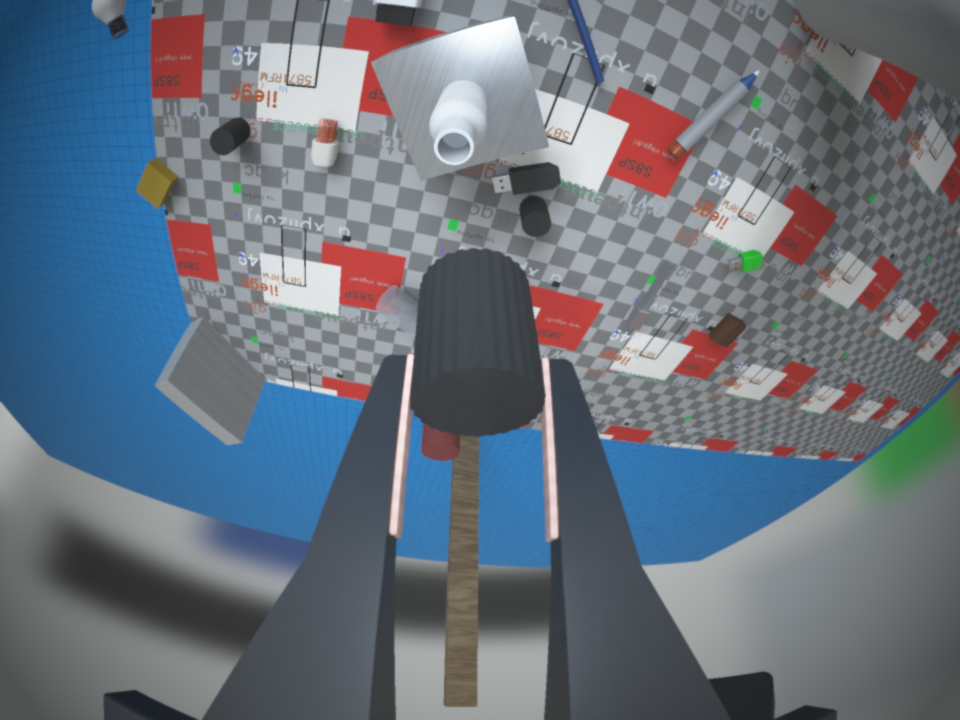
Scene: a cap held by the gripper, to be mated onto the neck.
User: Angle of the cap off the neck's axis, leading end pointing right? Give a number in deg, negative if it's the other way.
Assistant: -3
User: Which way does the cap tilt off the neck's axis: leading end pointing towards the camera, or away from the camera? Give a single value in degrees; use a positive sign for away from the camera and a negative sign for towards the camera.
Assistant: -5
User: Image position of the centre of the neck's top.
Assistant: (453, 147)
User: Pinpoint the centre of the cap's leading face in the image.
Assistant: (474, 290)
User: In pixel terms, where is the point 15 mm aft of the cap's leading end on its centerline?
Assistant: (476, 354)
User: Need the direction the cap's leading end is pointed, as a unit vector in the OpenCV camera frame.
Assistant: [-0.03, -0.80, 0.60]
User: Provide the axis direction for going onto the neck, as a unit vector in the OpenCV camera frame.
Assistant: [0.00, -0.74, 0.67]
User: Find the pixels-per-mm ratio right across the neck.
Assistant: 2.9
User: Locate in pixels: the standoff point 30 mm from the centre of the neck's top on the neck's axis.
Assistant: (447, 180)
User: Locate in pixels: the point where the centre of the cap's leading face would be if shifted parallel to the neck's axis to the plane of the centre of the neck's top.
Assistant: (478, 147)
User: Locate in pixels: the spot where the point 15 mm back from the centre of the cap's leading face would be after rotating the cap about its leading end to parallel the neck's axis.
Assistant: (473, 348)
